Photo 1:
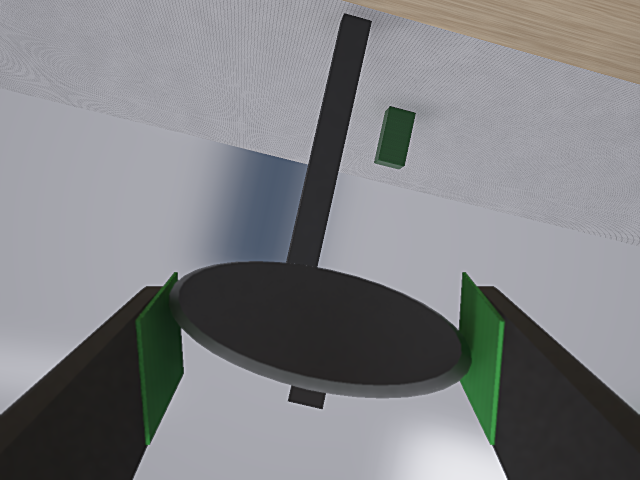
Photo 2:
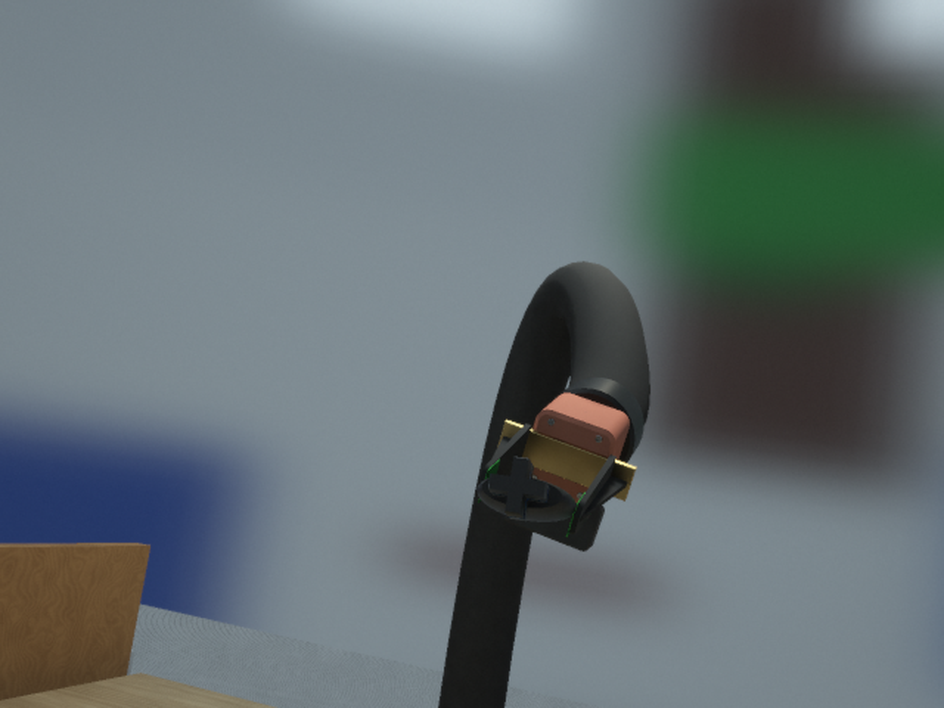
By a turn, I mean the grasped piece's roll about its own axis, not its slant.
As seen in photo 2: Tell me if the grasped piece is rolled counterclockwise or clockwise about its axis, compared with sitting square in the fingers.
Counterclockwise
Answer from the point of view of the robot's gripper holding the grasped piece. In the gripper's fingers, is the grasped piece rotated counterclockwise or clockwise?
Clockwise
